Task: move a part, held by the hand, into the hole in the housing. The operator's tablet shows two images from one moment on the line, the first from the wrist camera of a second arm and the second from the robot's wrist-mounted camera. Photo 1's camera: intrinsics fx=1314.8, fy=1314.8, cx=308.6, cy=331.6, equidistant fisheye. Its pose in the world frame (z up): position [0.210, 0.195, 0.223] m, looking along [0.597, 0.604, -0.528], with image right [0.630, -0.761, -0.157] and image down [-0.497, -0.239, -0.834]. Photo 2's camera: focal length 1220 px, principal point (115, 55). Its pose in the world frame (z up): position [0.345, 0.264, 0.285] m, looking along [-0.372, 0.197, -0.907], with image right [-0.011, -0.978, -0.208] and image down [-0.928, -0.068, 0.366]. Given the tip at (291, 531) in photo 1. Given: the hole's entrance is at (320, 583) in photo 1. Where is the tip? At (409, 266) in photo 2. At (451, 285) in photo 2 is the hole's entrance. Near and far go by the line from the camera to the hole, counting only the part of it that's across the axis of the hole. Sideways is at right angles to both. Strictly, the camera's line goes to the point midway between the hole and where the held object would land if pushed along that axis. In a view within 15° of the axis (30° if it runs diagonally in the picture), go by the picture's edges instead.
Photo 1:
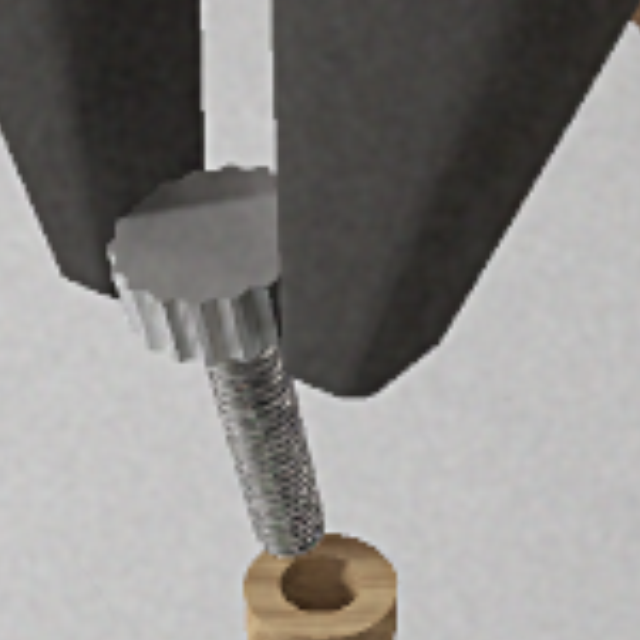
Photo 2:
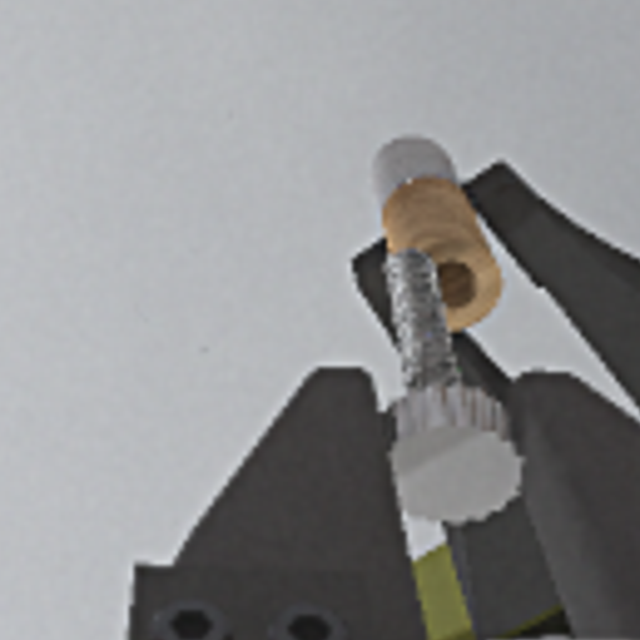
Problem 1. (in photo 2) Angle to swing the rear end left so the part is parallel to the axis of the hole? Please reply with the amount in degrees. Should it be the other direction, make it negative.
-4
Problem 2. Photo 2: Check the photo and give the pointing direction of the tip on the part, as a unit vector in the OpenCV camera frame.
[0.08, -0.50, 0.86]
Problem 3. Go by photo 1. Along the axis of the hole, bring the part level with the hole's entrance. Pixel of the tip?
(291, 537)
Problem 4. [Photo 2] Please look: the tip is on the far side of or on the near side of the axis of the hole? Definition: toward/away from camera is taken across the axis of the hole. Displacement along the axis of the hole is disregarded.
Near side
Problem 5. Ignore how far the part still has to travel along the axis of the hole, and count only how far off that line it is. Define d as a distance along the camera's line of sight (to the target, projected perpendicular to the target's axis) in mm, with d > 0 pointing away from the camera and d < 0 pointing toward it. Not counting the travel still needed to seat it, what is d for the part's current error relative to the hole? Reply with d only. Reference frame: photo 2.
-4
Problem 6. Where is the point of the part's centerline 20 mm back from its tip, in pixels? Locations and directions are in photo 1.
(246, 360)
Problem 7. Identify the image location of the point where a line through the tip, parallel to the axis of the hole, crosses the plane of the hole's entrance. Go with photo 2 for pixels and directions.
(408, 263)
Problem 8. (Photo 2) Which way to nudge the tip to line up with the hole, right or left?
Right
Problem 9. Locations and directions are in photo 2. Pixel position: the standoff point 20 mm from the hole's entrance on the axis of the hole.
(483, 373)
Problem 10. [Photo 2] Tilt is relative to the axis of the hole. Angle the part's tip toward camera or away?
away
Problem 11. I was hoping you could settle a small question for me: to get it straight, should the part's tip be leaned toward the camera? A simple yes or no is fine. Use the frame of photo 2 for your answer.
No
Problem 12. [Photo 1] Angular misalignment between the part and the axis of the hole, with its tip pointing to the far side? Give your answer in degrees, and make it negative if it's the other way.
10
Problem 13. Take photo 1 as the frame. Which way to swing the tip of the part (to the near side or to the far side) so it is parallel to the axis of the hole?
Near side
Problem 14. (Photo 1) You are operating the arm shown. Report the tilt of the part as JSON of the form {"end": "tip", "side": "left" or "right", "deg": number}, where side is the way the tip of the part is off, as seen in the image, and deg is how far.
{"end": "tip", "side": "right", "deg": 8}
